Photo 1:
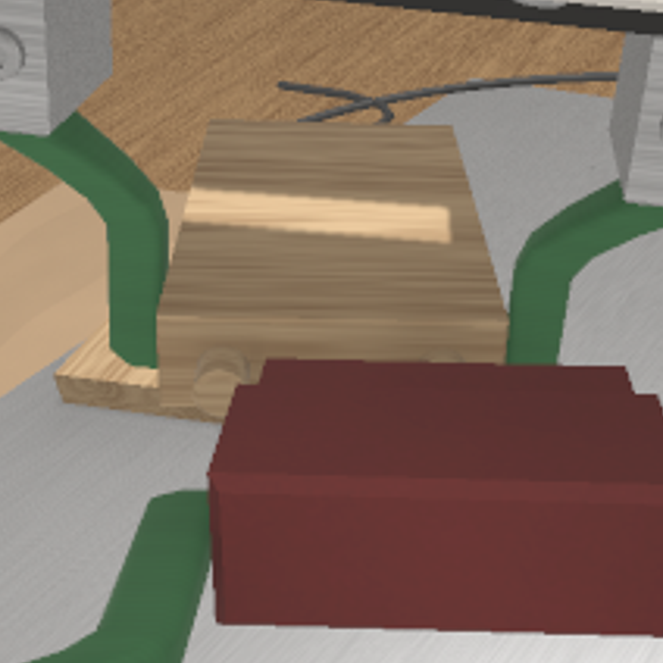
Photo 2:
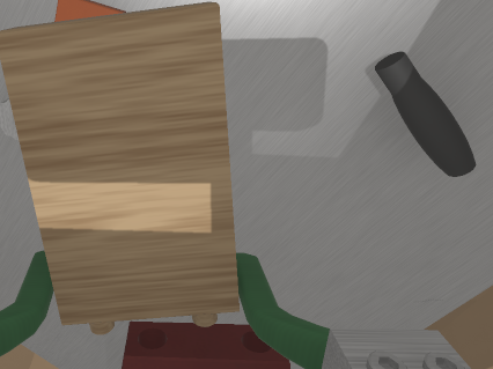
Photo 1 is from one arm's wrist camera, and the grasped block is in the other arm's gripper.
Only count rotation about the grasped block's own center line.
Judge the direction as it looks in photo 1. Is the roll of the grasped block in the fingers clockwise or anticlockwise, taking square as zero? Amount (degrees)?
Anticlockwise, 2°
